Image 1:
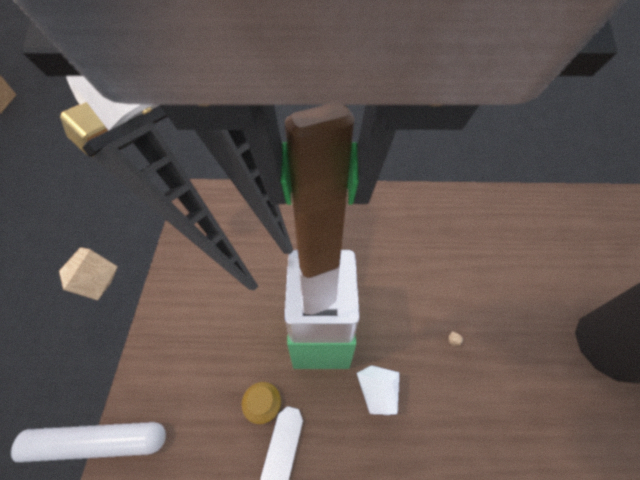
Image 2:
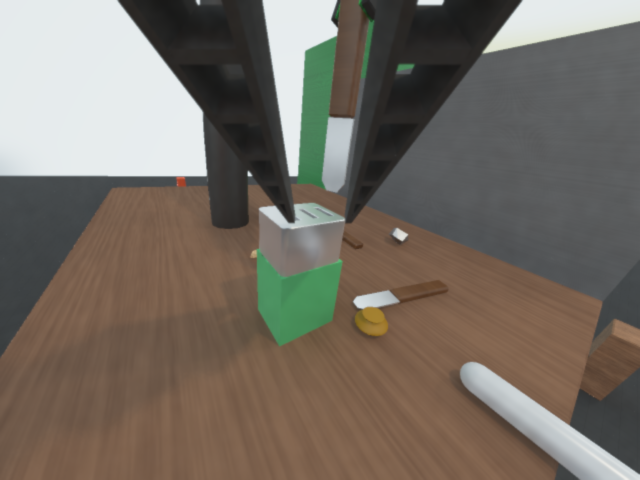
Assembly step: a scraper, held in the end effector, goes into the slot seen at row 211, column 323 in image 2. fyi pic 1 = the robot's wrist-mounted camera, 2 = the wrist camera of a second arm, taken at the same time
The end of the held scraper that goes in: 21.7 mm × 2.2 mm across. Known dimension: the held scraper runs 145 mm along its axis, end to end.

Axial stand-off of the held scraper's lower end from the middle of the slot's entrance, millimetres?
18.0 mm
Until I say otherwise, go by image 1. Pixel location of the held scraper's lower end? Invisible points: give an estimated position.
(319, 310)
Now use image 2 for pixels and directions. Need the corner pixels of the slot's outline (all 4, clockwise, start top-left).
(313, 207), (318, 207), (333, 215), (329, 215)
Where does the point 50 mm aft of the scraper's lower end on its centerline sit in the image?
(339, 127)
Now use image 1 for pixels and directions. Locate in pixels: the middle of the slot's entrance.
(320, 312)
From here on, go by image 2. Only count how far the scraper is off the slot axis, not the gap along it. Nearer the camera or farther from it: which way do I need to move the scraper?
Nearer the camera.
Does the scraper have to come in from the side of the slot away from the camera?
Yes
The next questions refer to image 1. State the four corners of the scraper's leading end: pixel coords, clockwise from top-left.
(311, 313), (326, 307), (327, 308), (312, 314)
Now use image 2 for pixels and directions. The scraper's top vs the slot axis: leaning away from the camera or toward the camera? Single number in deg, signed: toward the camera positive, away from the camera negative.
0
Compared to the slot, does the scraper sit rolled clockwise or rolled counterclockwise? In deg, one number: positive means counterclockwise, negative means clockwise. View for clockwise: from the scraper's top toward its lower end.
22
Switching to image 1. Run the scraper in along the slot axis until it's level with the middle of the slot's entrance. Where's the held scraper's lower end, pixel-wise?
(319, 321)
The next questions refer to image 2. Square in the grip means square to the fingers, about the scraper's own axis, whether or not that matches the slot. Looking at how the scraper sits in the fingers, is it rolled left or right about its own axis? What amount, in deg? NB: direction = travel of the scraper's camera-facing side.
Right, 22 deg
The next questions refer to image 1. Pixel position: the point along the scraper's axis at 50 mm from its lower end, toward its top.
(319, 272)
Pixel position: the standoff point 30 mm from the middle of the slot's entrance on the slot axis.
(320, 293)
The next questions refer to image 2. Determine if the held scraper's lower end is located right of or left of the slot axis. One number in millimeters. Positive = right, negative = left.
5.3
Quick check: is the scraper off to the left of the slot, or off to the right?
It's off to the right.
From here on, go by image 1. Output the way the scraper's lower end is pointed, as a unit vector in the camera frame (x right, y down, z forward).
[0.00, 0.55, 0.84]
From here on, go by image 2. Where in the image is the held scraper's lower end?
(331, 191)
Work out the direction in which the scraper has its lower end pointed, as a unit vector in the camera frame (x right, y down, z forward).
[-0.10, 0.90, 0.43]
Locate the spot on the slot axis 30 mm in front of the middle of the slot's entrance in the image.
(327, 177)
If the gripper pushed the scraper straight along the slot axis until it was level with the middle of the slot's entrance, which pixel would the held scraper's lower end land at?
(329, 210)
